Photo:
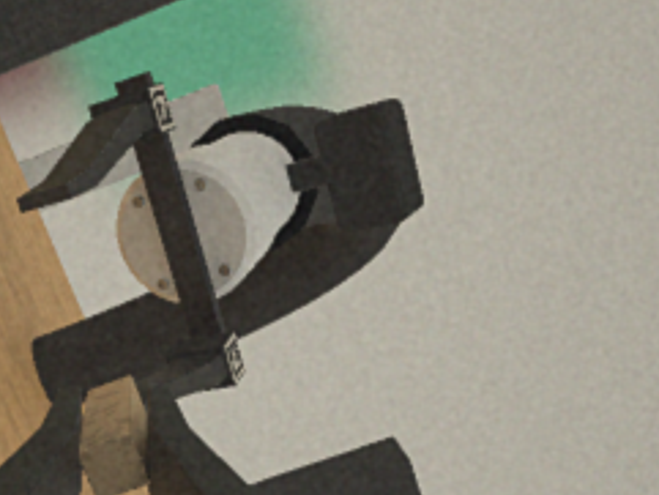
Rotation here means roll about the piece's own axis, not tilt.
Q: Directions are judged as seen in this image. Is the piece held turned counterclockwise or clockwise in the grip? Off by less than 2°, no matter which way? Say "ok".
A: counterclockwise

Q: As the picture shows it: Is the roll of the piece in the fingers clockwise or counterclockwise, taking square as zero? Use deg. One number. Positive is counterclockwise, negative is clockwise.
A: +21

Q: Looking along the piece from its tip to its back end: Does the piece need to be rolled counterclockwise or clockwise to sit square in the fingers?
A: counterclockwise

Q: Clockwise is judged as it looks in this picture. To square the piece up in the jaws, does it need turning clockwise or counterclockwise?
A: clockwise
